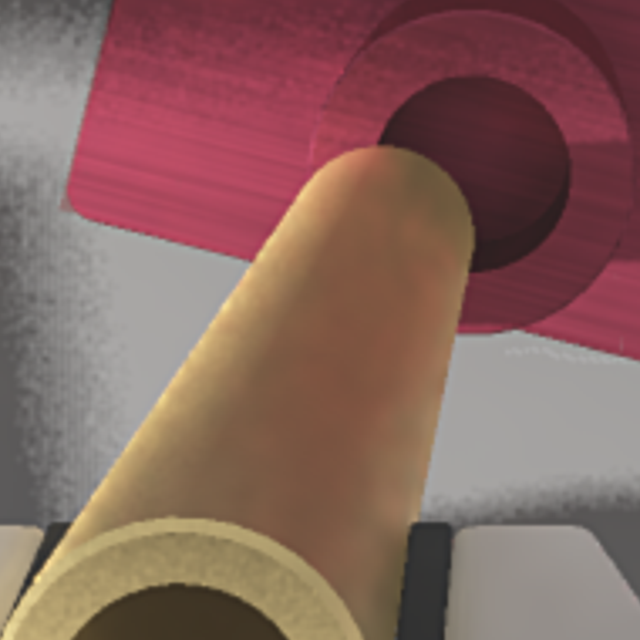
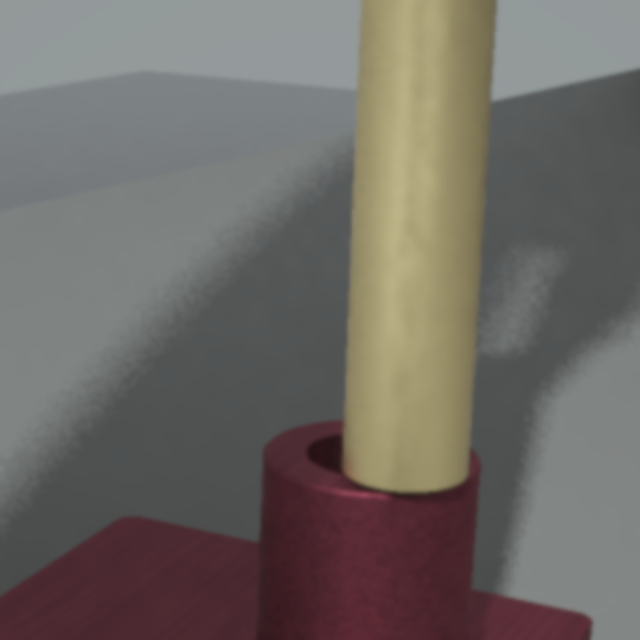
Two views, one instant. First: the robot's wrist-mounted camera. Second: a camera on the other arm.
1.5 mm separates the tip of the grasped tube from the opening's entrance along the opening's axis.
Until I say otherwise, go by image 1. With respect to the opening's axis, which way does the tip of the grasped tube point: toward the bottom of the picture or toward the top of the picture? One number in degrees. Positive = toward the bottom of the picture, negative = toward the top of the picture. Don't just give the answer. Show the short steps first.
Tip at (381, 237)
50 mm back along its center line: (336, 343)
If it were straight, that would be at (340, 350)
The difference has a component of 6.8 px toward the top of the picture
At about 13.38 px/mm, that's 6.8 / 13.38 = 0.5 mm
Its tail end leans asin(0.5 / 50) = 1° that way, so its tip points toward the bottom of the picture
Final answer: 1
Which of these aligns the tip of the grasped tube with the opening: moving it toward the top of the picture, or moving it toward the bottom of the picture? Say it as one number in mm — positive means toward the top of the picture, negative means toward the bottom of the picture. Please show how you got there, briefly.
Tip at (381, 237), opening at (471, 174)
Gap along the axis ≈ 1.5 mm
Pushed straight in, it lands at (382, 235)
Its miss has a component of 61.0 px toward the bottom of the picture
Scale that way ≈ 10.67 px/mm
Offset = 61.0 / 10.67 = 5.7 mm
Final answer: 5.7
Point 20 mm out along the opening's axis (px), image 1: (465, 207)
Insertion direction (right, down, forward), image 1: [0.00, -0.06, 1.00]
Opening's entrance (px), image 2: (371, 454)
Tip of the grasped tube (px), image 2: (405, 468)
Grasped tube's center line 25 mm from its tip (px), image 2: (414, 290)
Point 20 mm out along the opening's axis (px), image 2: (379, 317)
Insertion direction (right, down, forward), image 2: [-0.04, 0.94, 0.33]
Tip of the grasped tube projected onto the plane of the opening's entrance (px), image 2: (404, 479)
